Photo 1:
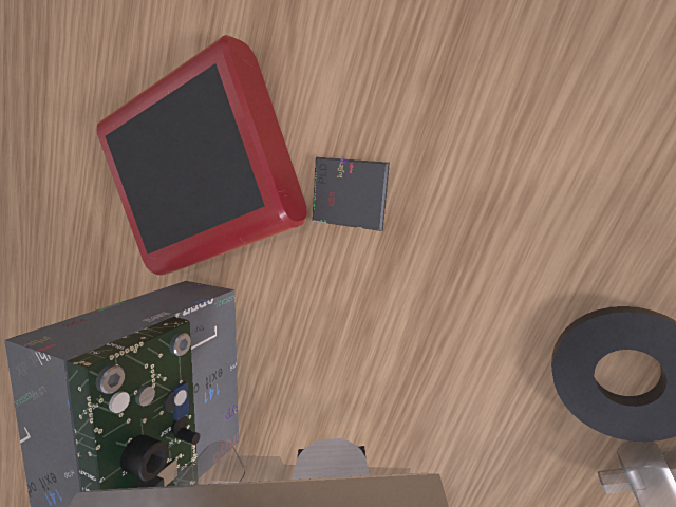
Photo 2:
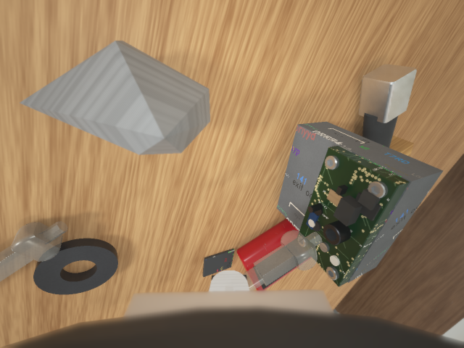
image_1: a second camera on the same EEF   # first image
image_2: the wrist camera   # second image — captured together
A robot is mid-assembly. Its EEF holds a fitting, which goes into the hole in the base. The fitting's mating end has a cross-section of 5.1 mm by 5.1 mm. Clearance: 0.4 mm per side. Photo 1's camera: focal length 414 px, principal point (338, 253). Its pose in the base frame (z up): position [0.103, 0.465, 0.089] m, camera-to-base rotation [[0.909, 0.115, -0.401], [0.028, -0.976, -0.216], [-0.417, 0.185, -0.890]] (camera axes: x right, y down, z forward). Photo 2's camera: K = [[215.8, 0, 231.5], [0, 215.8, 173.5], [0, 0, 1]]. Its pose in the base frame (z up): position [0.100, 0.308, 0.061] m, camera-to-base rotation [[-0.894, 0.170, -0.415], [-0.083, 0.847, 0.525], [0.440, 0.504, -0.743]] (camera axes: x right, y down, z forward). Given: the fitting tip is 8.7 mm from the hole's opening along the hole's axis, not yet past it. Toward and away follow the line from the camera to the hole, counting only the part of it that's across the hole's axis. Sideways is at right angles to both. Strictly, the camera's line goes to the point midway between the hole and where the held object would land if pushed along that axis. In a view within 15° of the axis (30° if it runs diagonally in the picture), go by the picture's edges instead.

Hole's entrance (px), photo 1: (155, 461)
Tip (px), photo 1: (181, 476)
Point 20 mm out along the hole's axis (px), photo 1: (213, 486)
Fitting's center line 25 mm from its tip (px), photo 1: (253, 480)
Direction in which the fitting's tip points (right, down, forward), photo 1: [-0.87, 0.21, 0.45]
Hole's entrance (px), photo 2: (330, 234)
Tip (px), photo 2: (318, 236)
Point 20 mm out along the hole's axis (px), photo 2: (299, 247)
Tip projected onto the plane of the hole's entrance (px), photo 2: (331, 231)
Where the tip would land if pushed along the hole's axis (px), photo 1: (157, 465)
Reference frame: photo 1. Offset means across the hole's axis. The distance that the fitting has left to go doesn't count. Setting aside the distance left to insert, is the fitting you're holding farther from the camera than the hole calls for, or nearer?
Farther
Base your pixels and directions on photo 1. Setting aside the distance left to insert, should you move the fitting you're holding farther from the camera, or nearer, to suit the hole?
Nearer
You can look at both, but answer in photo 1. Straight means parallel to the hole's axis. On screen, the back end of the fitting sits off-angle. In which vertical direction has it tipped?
Up
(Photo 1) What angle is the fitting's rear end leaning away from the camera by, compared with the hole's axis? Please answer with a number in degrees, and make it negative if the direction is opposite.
-15
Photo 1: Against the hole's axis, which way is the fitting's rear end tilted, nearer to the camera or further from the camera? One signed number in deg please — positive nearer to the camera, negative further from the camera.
15
